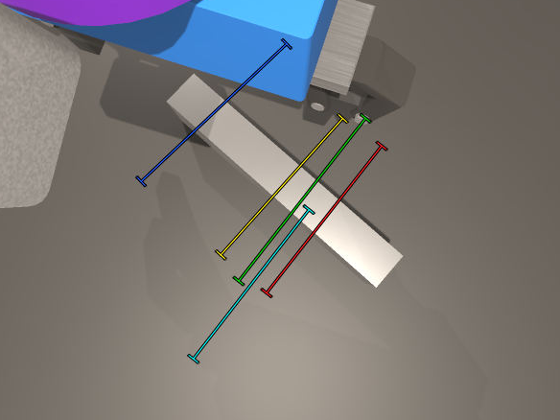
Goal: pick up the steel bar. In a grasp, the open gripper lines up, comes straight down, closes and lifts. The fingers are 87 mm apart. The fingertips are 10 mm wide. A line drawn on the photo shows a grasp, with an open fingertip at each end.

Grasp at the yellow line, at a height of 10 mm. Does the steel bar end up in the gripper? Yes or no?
Yes
